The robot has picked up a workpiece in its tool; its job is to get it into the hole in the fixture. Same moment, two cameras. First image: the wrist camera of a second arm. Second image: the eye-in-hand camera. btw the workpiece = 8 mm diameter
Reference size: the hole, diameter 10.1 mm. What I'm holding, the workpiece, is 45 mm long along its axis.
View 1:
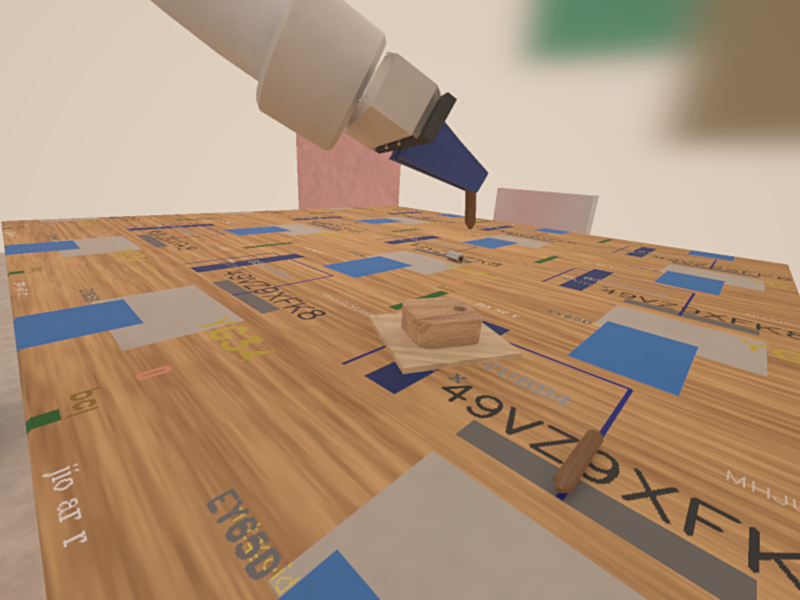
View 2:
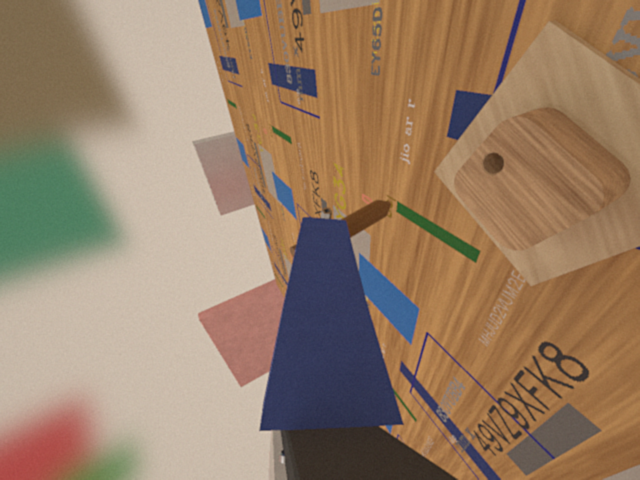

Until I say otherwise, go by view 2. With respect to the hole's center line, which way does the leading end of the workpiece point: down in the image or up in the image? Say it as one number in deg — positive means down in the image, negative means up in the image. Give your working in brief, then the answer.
Leading end at (388, 203)
20 mm back along its center line: (351, 225)
If it were straight, that would be at (348, 220)
The difference has a component of 5.8 px down in the image
At about 2.6 px/mm, that's 5.8 / 2.6 = 2.2 mm
Its rear end leans asin(2.2 / 20) = 6° that way, so its leading end points up in the image
Answer: -6
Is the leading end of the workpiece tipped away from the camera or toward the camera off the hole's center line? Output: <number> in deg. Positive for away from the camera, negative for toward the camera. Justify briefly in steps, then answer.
If it were straight, the workpiece would be seen about 55° from end-on
It's seen about 53° from end-on
Its rear end leans 55 - 53 = 2° toward the camera, so its leading end points away from the camera
Answer: 2
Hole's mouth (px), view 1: (459, 308)
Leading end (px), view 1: (470, 229)
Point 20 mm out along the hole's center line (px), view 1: (462, 283)
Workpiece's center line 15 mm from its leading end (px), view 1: (470, 207)
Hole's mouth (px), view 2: (492, 163)
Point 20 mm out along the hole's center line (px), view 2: (463, 175)
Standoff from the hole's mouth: 60.6 mm
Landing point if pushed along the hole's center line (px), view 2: (487, 164)
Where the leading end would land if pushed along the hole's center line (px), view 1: (460, 307)
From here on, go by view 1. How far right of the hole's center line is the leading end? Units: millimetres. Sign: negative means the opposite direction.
0.5
